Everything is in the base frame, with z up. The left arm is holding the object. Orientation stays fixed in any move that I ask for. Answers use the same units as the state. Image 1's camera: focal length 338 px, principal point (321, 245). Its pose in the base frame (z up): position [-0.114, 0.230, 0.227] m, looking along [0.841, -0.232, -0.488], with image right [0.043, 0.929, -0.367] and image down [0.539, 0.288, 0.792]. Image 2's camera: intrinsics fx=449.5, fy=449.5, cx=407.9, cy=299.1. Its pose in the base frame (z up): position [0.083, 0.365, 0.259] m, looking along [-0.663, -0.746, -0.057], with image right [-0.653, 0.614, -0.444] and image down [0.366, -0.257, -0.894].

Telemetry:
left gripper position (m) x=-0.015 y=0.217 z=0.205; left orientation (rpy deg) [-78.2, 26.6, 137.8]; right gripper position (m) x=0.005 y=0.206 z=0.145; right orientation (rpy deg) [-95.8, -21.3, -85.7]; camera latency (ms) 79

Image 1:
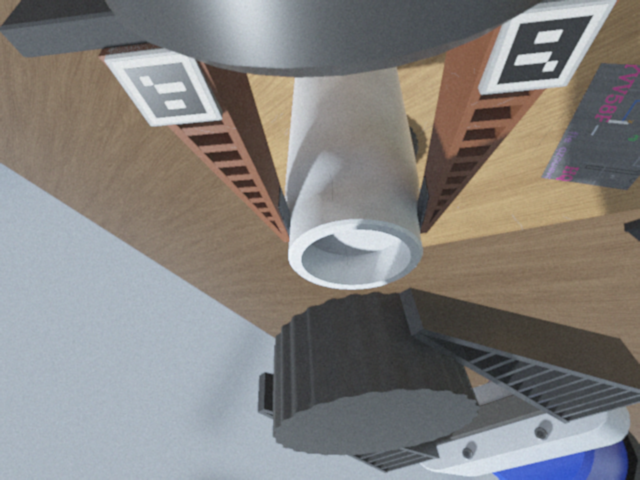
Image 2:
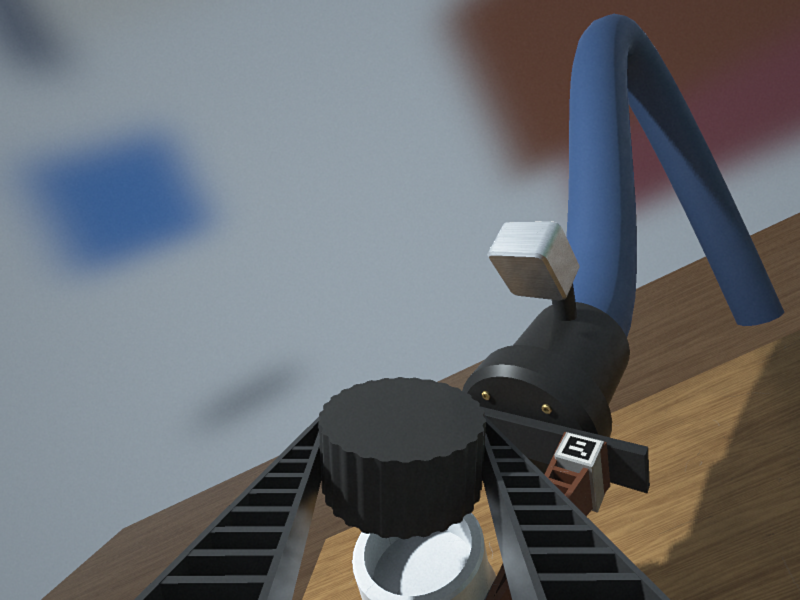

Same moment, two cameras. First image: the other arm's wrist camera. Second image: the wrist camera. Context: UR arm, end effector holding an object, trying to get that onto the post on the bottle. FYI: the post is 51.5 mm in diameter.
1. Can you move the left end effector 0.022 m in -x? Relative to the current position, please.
x=-0.022 y=0.000 z=0.000

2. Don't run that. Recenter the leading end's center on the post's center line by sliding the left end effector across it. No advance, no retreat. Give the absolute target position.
x=-0.015 y=0.217 z=0.205
